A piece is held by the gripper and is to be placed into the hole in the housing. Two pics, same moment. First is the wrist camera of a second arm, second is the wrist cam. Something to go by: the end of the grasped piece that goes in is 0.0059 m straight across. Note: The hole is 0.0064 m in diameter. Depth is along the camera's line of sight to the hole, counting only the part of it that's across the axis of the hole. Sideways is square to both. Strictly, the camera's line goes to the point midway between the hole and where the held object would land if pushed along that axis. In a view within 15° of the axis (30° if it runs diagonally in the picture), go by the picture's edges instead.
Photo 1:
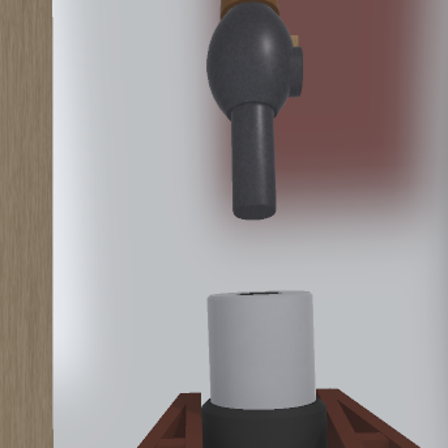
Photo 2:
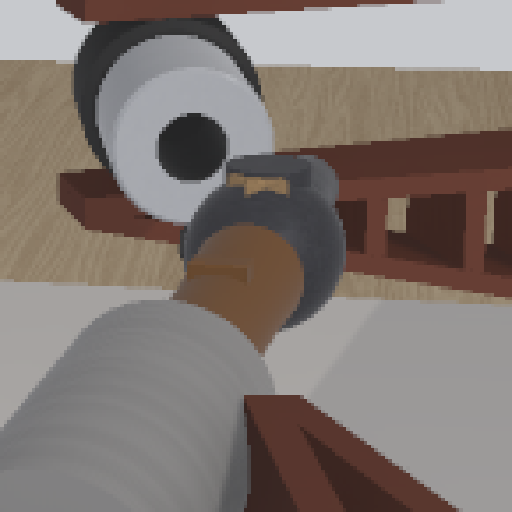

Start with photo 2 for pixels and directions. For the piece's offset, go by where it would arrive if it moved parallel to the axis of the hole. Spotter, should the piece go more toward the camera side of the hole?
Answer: Yes

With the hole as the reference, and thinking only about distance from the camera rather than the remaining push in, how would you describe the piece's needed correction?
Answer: Closer to the camera

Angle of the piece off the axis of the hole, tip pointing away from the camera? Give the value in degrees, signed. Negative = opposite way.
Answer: +11
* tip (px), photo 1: (254, 212)
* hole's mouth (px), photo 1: (259, 293)
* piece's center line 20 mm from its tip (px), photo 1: (251, 81)
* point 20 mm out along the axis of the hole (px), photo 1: (254, 156)
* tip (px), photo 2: (305, 186)
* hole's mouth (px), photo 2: (192, 148)
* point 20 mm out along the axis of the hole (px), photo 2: (221, 205)
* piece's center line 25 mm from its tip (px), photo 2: (259, 259)
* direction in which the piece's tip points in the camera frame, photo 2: [0.36, -0.25, 0.90]
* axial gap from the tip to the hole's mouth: 11.4 mm
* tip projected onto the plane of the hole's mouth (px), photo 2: (284, 154)
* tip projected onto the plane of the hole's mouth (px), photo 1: (257, 296)
